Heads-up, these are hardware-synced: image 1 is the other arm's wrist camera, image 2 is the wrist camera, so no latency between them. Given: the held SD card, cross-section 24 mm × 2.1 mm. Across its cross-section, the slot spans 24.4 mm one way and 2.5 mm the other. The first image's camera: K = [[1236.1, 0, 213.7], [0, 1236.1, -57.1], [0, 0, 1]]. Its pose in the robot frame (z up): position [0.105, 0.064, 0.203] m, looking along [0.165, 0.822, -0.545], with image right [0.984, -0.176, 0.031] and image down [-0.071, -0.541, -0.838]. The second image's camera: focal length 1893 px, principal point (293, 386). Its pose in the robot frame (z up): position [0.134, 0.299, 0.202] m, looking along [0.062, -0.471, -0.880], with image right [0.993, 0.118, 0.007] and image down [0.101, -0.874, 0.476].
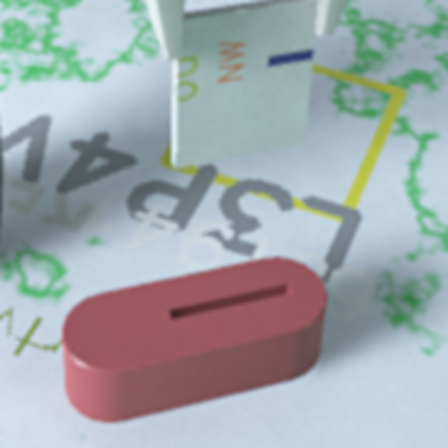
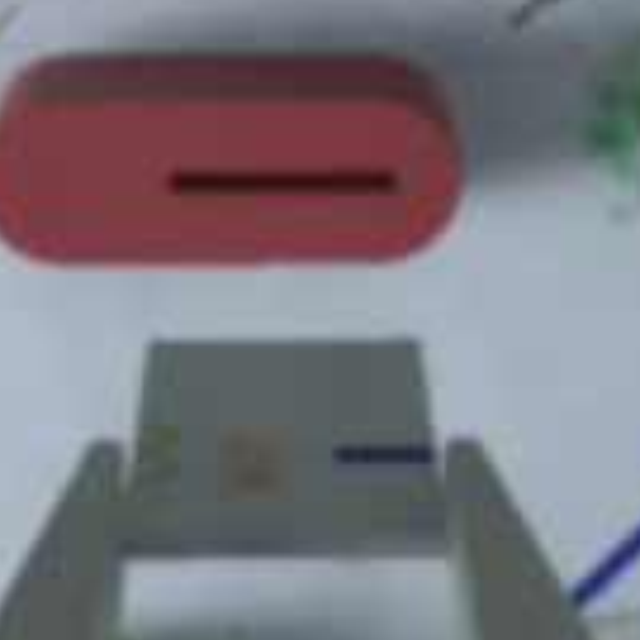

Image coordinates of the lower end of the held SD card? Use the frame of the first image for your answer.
(239, 152)
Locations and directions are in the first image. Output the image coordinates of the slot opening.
(230, 301)
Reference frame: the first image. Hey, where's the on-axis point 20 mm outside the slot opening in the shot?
(235, 227)
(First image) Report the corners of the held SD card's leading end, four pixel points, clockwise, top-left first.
(171, 161), (300, 136), (304, 144), (175, 169)
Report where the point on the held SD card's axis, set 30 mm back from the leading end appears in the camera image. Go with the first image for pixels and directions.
(246, 15)
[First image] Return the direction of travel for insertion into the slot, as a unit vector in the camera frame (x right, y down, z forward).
[-0.03, 0.84, 0.54]
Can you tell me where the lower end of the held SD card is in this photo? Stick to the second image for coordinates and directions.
(284, 348)
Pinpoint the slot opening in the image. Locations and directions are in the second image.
(283, 182)
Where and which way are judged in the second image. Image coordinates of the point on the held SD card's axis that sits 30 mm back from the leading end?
(285, 534)
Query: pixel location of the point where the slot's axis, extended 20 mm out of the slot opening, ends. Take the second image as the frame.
(283, 261)
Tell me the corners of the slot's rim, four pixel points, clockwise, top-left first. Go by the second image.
(167, 171), (398, 170), (398, 192), (168, 193)
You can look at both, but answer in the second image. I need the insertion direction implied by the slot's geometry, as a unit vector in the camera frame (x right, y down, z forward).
[-0.01, -0.48, 0.88]
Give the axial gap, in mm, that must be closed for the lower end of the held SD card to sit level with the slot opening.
38.4 mm
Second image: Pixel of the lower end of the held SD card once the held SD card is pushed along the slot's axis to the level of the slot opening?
(283, 181)
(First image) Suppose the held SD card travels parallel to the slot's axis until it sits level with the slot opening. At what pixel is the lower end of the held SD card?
(230, 300)
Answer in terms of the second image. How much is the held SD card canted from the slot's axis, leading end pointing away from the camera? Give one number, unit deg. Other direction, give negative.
0
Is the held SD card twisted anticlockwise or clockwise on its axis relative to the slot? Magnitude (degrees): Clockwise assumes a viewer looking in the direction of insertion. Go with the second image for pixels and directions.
0°
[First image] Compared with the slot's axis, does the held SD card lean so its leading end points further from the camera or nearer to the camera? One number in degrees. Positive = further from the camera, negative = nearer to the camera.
0
